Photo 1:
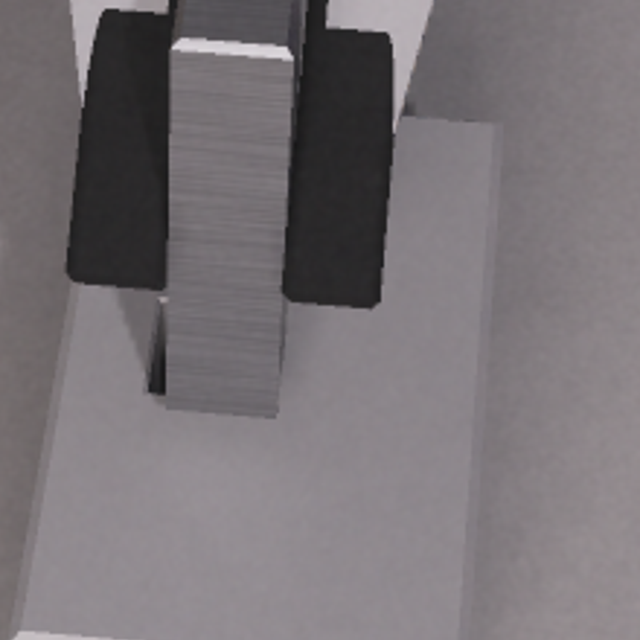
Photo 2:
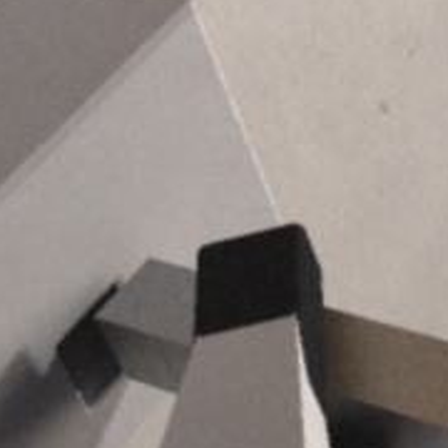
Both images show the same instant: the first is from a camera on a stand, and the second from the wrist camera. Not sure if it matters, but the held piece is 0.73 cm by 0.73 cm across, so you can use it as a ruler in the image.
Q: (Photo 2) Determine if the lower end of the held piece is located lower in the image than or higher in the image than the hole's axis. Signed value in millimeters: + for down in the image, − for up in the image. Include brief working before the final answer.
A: Tip at (133, 316), hole at (102, 348)
Gap along the axis ≈ 1.7 mm
Pushed straight in, it lands at (119, 311)
Its miss has a component of 40.2 px up in the image
Scale that way ≈ 11.96 px/mm
Offset = 40.2 / 11.96 = 3.4 mm
Answer: -3.4
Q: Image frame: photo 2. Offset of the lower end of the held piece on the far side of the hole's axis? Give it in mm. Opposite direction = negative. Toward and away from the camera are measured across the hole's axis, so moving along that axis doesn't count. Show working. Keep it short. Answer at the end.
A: Photo 2: tip at (133, 316), hole at (102, 348)
Photo 1: tip at (226, 373), hole at (210, 349)
Let g be the gap along the axis, d the offset away from photo 2's camera, and s the offset downward in photo 2
s ≈ -3.4 mm
In photo 2 it looks 1.6 mm out along the axis: 0.74 g + 0.67 d + 0.01 s = 1.6
In photo 1 it looks -1.5 mm out along the axis: 0.6 g - 0.38 d + 0.7 s = -1.5
Solving: g = 1.8 mm, d = 0.5 mm
Answer: 0.5
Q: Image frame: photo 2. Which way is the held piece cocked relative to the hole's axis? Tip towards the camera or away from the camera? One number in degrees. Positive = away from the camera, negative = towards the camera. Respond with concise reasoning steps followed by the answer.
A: Tip at (133, 316)
30 mm back along its center line: (428, 408)
If it were straight, that would be at (426, 409)
The difference has a component of 0.8 px away from the camera
At about 7.35 px/mm, that's 0.8 / 7.35 = 0.1 mm
Its back end leans asin(0.1 / 30) = 0° that way
Answer: 0
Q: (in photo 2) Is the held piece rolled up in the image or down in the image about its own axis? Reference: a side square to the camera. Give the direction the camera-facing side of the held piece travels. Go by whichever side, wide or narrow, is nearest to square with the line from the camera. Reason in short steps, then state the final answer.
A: Across its tip, its midline runs from (110, 342) to (156, 291)
Square to the camera, that would run from (122, 352) to (144, 280)
So it's rolled about 34° up in the image
Answer: up
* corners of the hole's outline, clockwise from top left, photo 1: (161, 299), (271, 310), (260, 400), (147, 390)
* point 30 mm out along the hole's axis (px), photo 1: (218, 49)
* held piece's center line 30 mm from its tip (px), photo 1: (236, 73)
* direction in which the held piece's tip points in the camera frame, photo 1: [-0.05, 0.74, 0.67]
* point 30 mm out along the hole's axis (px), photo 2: (390, 446)
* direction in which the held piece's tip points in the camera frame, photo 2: [-0.75, -0.22, 0.63]
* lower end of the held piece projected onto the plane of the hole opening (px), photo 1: (226, 389)
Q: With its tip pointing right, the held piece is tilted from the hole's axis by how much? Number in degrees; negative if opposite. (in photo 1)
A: 0
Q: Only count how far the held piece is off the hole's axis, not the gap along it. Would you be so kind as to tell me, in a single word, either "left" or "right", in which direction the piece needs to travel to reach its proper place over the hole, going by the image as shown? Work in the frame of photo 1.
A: left
